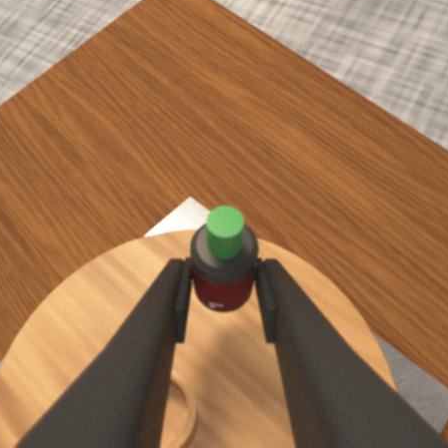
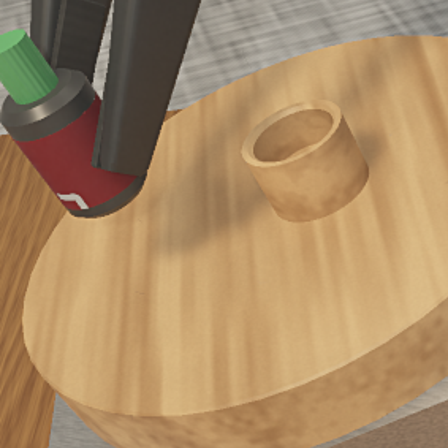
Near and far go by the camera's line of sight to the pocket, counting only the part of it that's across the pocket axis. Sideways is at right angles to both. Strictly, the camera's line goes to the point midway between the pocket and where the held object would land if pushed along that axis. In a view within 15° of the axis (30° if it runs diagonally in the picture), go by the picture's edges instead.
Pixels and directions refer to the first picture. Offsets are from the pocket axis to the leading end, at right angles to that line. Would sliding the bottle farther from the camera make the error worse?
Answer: Yes

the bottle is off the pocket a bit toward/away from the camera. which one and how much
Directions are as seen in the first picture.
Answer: away, 33 mm

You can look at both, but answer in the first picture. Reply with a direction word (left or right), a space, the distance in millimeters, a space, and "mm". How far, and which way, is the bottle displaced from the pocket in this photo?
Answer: right 29 mm

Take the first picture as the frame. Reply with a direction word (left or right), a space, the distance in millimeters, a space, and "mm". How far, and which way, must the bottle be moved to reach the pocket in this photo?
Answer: left 29 mm
